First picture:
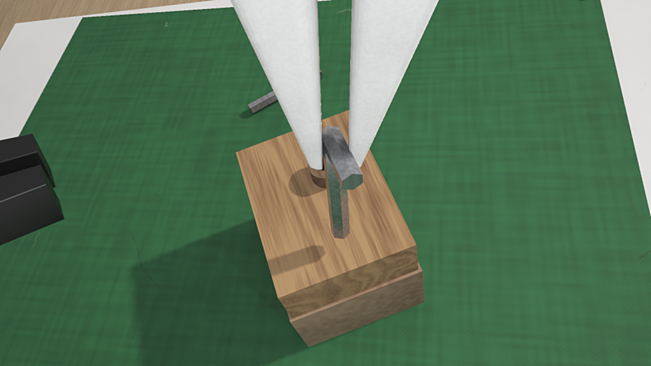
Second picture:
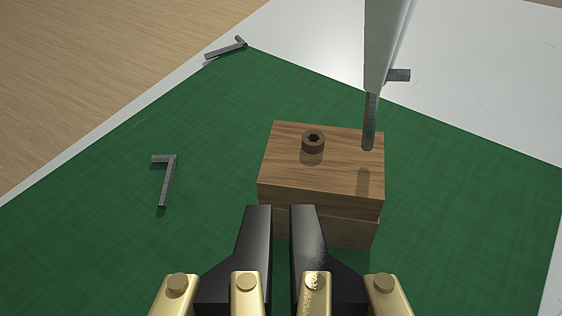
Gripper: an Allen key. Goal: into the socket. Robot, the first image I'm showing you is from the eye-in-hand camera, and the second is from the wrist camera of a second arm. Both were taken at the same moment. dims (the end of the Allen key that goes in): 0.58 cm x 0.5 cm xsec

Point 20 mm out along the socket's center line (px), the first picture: (313, 125)
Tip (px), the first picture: (340, 232)
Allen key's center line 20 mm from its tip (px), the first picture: (337, 191)
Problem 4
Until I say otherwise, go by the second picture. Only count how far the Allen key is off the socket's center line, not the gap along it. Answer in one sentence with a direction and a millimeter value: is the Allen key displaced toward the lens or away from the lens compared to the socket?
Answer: It is displaced 3 mm toward the lens.
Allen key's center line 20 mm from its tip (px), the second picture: (370, 113)
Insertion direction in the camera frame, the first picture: [0.18, 0.54, 0.82]
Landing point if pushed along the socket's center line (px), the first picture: (340, 233)
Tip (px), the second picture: (366, 148)
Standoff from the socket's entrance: 1 mm
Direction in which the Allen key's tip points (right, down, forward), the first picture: [0.07, 0.64, 0.77]
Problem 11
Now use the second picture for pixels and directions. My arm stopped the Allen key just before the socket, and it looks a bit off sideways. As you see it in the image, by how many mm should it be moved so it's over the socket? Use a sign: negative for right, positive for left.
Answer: +27 mm
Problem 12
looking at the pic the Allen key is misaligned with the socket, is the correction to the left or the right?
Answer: to the left
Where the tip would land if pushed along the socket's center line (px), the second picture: (366, 149)
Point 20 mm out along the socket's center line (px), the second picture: (315, 107)
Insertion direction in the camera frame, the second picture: [0.01, 0.66, 0.75]
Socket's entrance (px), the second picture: (313, 137)
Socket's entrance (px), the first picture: (325, 163)
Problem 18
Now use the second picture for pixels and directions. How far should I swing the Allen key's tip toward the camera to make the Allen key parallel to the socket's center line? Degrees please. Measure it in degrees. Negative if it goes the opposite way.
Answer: -8
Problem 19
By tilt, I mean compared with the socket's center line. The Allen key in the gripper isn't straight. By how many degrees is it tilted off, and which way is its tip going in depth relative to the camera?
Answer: 8°, tip toward the camera
